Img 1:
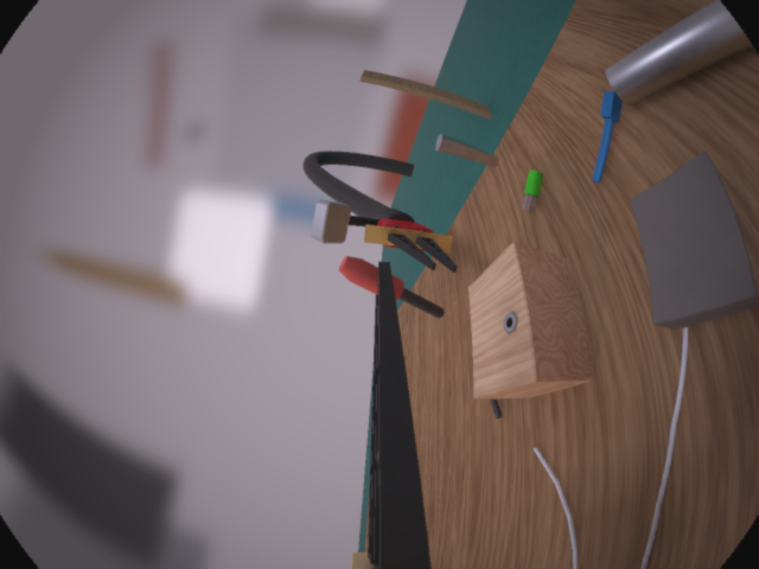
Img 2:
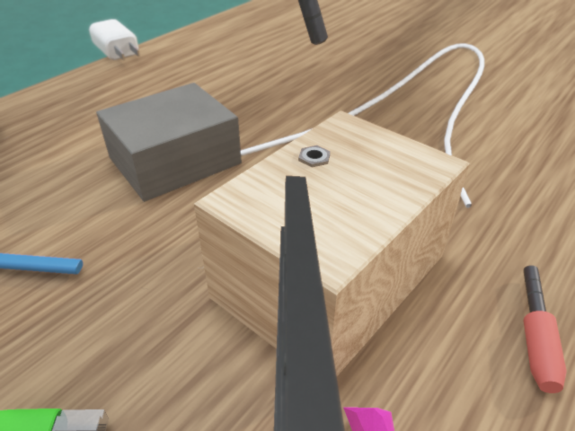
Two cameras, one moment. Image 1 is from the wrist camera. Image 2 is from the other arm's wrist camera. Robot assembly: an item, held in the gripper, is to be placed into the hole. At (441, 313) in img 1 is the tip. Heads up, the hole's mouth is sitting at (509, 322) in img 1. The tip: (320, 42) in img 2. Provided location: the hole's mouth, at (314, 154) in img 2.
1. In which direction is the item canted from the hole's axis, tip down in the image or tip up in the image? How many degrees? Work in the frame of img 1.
down, 15 degrees
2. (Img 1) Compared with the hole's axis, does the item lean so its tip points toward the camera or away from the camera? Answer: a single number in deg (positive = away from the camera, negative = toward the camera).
13
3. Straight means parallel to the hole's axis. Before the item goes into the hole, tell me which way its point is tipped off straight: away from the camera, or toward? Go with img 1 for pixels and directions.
Away
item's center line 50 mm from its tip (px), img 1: (362, 273)
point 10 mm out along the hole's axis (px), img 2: (315, 133)
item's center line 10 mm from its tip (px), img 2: (311, 14)
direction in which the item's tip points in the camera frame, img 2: [0.32, 0.78, 0.54]
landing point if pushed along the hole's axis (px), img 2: (315, 153)
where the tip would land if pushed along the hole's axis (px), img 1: (510, 323)
